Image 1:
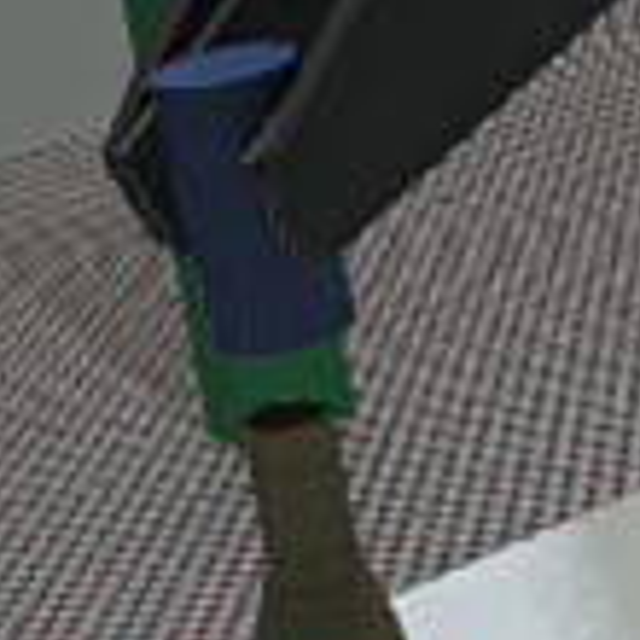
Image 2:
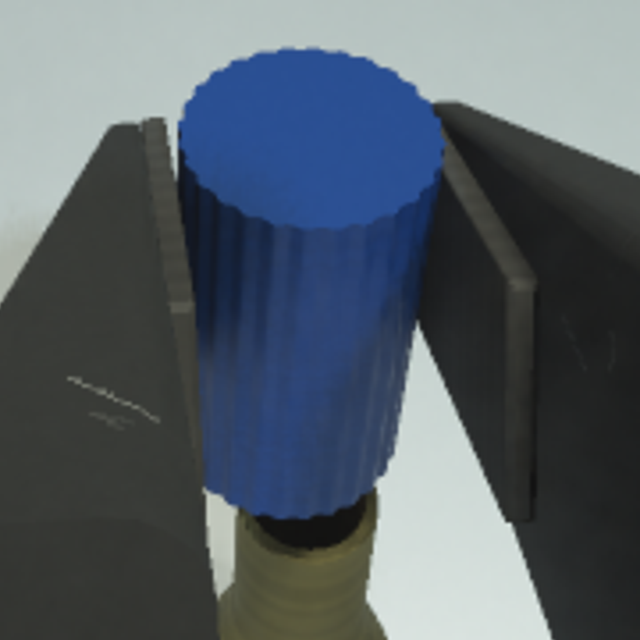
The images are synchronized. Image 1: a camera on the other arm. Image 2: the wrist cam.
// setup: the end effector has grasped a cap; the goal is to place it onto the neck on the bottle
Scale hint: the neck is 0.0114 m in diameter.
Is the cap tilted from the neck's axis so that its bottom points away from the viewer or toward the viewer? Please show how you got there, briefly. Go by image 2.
If it were straight, the cap would be seen about 34° from end-on
It's seen about 37° from end-on
Its top leans 37 - 34 = 3° away from the viewer, so its bottom points toward the viewer
=> toward
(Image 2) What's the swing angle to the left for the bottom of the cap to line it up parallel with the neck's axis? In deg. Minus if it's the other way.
-1
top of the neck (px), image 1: (286, 413)
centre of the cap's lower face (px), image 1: (285, 329)
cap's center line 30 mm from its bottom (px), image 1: (223, 69)
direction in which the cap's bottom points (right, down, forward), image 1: [0.16, 0.85, 0.51]
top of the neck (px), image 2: (307, 498)
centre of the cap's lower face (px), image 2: (284, 424)
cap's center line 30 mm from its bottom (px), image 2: (310, 138)
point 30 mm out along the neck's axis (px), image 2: (328, 262)
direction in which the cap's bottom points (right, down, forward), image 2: [0.03, 0.73, 0.68]
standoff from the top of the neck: 10.6 mm
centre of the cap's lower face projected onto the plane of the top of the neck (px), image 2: (279, 498)
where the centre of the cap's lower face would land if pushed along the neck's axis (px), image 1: (301, 415)
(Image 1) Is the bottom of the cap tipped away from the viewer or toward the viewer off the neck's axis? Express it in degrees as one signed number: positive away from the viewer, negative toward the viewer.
1
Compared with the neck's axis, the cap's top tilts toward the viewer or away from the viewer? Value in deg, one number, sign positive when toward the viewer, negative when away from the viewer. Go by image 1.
1
